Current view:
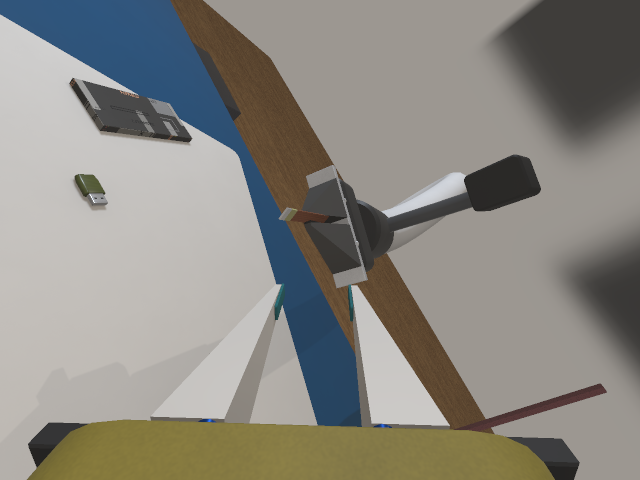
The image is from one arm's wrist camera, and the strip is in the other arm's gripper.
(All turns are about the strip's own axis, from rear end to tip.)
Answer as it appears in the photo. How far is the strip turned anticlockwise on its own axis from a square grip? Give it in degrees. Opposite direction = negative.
30

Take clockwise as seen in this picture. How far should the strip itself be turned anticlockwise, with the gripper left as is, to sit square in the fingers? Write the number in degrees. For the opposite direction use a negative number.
-30
